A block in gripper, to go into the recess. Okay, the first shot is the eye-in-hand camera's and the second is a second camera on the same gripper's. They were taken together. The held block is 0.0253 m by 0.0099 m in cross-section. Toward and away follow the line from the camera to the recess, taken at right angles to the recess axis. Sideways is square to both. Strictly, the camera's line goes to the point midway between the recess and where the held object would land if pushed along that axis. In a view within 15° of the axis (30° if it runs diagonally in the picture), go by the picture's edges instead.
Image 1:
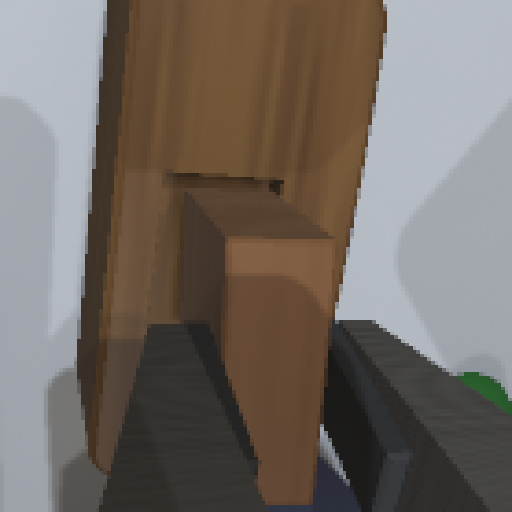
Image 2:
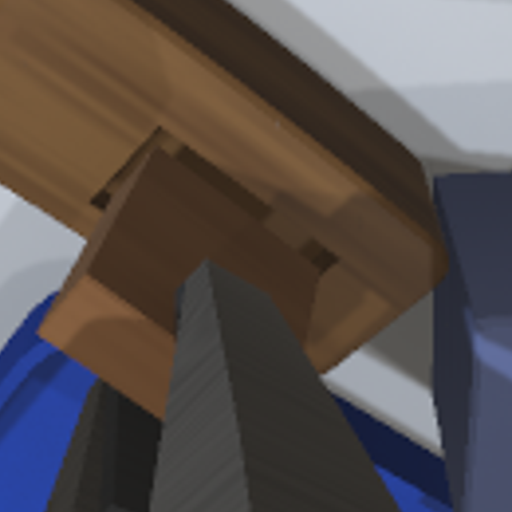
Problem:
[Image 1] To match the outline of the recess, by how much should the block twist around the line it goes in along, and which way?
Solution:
Clockwise, 4°.
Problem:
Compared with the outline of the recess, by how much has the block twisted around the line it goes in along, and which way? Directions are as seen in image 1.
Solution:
Anticlockwise, 4°.
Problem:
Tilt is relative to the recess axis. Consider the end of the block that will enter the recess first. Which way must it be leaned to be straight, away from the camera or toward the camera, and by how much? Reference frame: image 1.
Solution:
Toward the camera, 11°
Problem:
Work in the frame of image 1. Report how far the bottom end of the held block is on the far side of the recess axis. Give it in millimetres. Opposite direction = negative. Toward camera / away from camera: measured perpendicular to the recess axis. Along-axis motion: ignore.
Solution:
-0.2
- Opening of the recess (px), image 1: [207, 292]
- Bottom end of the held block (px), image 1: [222, 295]
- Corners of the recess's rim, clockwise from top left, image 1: [163, 171], [283, 179], [245, 400], [136, 397]
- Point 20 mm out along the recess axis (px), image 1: [245, 375]
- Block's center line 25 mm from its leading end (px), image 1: [264, 364]
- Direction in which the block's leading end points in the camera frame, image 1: [0.03, -0.30, 0.95]
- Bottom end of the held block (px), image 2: [216, 231]
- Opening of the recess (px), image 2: [216, 230]
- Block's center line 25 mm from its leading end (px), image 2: [170, 353]
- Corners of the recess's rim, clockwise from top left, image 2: [159, 125], [340, 259], [266, 323], [88, 202]
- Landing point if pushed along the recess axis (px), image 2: [217, 220]
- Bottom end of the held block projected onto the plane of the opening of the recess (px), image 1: [218, 286]
